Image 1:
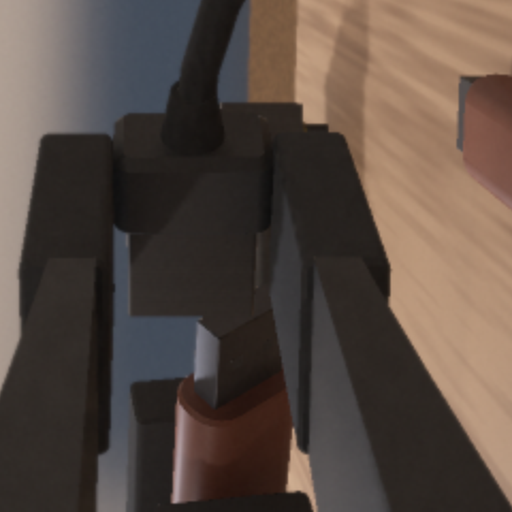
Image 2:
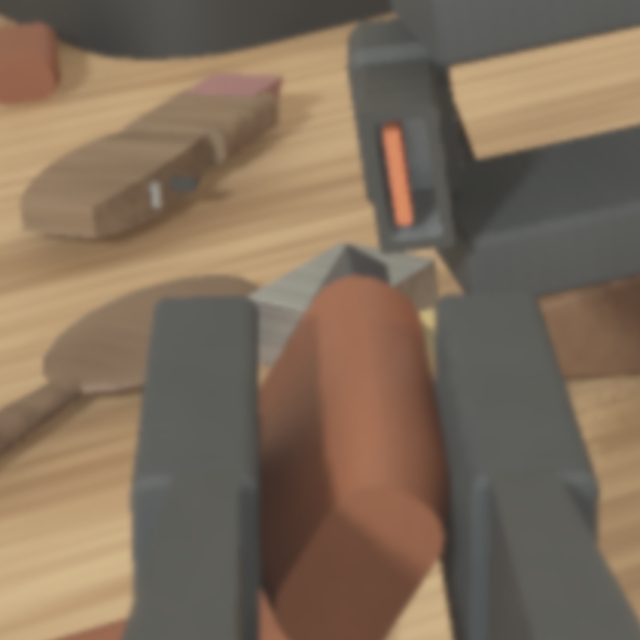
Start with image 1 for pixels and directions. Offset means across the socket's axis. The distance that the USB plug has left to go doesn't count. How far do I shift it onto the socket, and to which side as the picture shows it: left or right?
6.7 mm to the left

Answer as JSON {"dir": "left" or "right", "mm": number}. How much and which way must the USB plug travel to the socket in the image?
{"dir": "left", "mm": 6.7}

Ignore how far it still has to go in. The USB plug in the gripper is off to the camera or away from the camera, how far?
Away from the camera, 8.3 mm.

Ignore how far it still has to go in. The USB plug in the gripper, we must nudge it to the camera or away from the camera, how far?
To the camera, 8.3 mm.

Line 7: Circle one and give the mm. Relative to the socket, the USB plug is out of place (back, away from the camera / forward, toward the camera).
Back, away from the camera, 8.3 mm

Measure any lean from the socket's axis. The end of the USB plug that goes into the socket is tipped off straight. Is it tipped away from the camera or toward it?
away

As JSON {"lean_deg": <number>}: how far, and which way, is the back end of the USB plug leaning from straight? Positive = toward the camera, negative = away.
{"lean_deg": 4}

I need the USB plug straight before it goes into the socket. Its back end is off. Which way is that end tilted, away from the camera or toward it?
Toward the camera.
